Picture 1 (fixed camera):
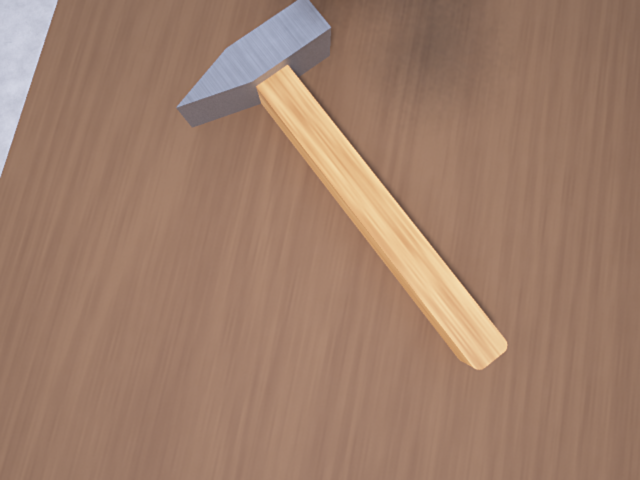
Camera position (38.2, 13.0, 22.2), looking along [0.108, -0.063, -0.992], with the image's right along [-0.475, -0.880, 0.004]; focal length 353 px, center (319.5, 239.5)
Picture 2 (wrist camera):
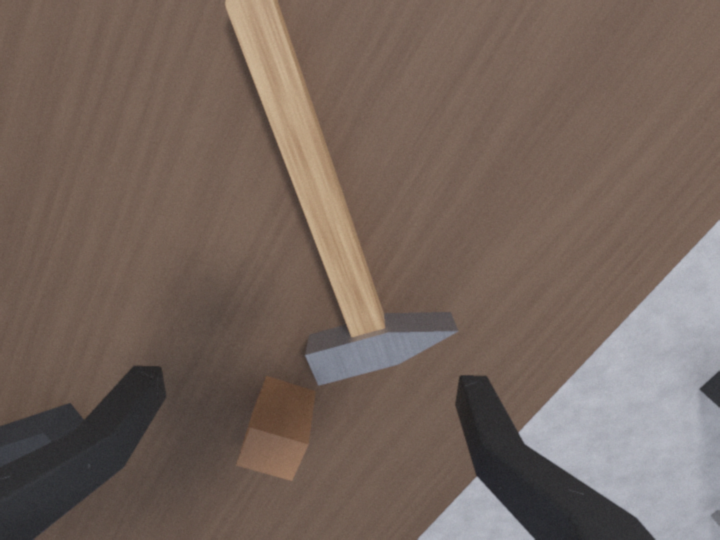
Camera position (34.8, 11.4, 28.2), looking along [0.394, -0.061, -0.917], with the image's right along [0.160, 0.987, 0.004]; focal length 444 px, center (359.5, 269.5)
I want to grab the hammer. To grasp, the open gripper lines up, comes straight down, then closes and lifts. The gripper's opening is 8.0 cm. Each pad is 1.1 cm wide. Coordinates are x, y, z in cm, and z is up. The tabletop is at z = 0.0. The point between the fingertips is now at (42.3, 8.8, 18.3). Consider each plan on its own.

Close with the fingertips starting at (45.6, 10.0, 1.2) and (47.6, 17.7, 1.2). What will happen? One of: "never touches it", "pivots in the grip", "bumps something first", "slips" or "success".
bumps something first

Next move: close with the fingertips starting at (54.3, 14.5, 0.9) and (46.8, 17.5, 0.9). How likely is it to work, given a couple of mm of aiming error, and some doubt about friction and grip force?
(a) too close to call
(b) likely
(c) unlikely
c

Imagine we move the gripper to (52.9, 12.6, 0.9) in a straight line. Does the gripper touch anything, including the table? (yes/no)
yes

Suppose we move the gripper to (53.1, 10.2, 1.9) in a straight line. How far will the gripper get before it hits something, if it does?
About 18.8 cm
